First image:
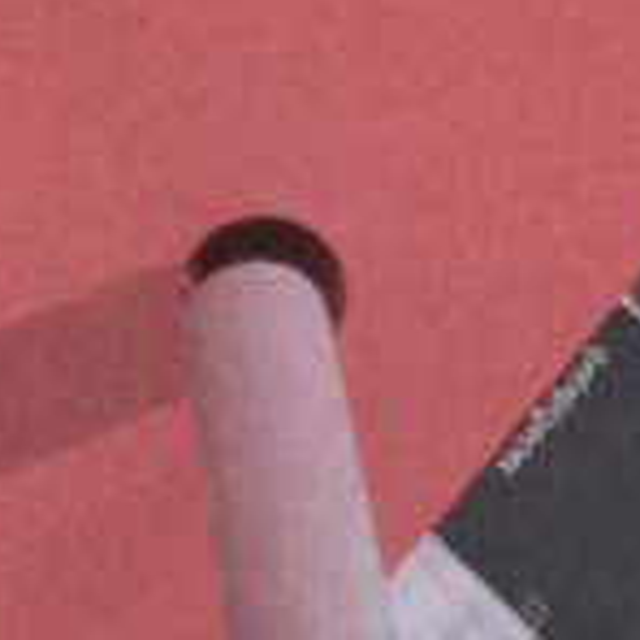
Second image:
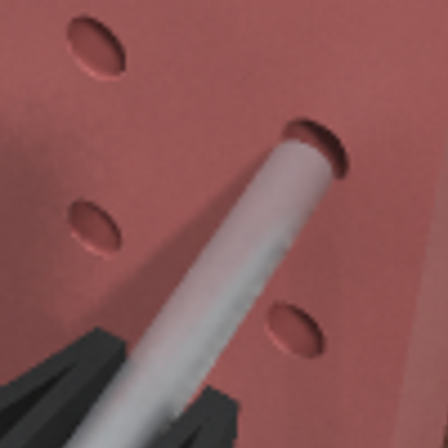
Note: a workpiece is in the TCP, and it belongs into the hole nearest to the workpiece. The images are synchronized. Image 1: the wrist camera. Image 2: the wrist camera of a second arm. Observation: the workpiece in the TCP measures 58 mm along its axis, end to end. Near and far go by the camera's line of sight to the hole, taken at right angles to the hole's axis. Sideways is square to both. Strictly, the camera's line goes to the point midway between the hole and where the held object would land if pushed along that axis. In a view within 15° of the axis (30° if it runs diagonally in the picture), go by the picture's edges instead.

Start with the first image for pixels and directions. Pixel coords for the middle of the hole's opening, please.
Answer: (262, 293)
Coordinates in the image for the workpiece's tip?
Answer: (252, 317)
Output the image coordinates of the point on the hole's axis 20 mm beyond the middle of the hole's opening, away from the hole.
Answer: (265, 529)
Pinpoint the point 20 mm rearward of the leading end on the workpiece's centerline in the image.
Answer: (301, 586)
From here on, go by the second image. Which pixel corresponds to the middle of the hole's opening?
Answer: (314, 152)
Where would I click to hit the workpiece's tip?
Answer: (305, 164)
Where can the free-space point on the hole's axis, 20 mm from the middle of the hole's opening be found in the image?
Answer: (208, 265)
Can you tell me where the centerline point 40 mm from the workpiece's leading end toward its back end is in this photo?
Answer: (124, 429)
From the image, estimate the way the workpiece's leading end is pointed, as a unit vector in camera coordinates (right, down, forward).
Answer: [0.43, -0.60, 0.67]
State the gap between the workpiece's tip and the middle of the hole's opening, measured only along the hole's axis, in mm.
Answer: 1.5 mm
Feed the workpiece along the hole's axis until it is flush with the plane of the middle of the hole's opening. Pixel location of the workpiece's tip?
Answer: (312, 155)
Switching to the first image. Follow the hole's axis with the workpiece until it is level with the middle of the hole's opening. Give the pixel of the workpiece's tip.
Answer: (252, 301)
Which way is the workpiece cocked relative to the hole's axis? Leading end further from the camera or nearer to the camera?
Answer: Nearer
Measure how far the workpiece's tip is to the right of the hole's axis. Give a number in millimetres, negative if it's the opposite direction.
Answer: -0.5
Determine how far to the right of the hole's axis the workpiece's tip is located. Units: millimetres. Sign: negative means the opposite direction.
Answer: -0.5
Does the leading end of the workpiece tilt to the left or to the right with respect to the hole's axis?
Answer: Left
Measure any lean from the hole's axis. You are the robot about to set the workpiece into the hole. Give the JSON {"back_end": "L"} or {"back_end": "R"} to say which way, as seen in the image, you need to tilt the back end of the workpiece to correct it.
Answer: {"back_end": "L"}
